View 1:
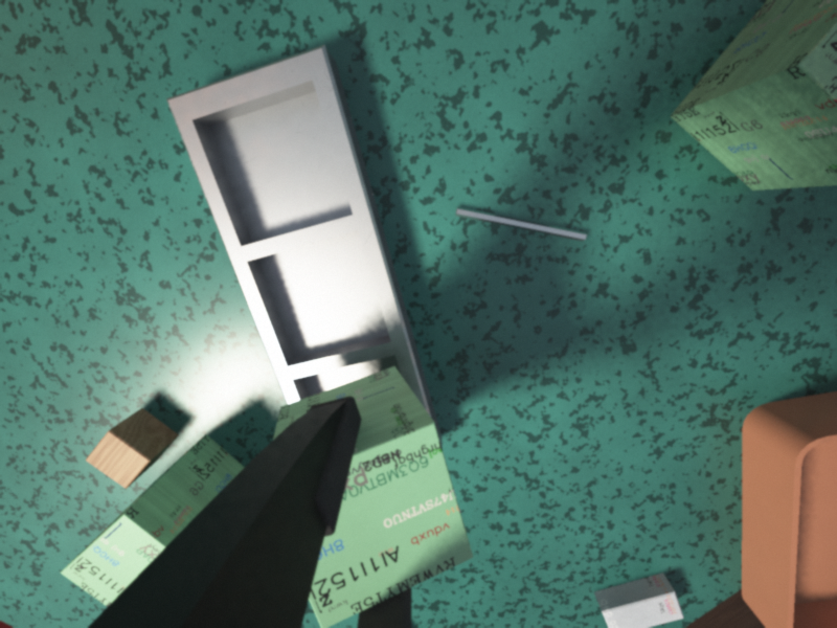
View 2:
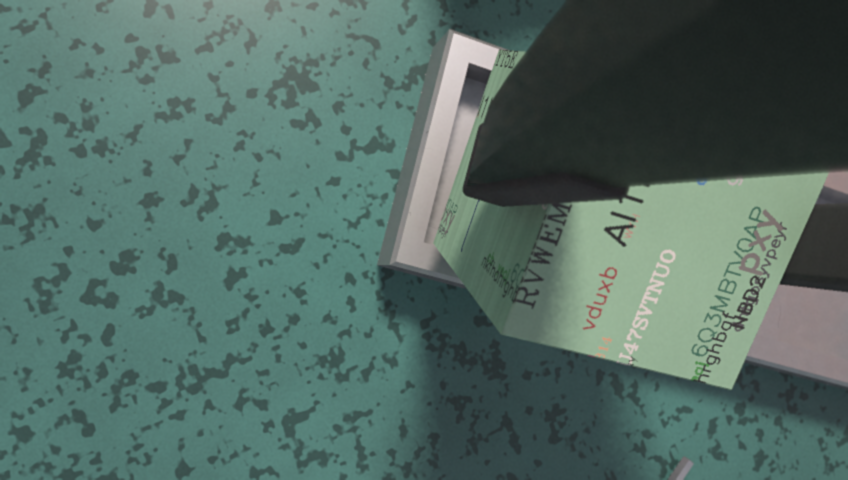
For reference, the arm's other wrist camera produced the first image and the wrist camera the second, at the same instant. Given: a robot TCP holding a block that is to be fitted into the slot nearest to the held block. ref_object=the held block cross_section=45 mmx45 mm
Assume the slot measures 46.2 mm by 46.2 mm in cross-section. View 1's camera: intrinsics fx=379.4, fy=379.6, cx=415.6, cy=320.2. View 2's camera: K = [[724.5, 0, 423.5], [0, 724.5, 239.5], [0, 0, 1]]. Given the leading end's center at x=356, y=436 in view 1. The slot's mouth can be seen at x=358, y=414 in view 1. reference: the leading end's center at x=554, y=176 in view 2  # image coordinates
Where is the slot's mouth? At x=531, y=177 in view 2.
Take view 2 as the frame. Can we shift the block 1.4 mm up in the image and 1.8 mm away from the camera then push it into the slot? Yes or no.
No. Swing the block's rear end 16.4° up in the image and 8.5° away from the camera, pivoting on its leading end. Then make that move, and slide it straight in.
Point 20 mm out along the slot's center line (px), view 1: x=349, y=441
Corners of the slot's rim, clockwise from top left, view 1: x=291, y=379, x=395, y=355, x=423, y=449, x=326, y=468
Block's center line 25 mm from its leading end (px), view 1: x=364, y=470
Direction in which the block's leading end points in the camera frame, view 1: [-0.25, -0.17, 0.95]
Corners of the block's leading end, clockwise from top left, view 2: x=498, y=49, x=673, y=112, x=603, y=289, x=432, y=242
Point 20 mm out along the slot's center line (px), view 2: x=567, y=166
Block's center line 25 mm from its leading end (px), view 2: x=600, y=201
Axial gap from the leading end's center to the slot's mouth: 15.9 mm
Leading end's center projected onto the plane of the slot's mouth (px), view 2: x=526, y=184
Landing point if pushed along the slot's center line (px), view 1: x=364, y=415
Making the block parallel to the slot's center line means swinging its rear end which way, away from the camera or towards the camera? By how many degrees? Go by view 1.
12.0° away
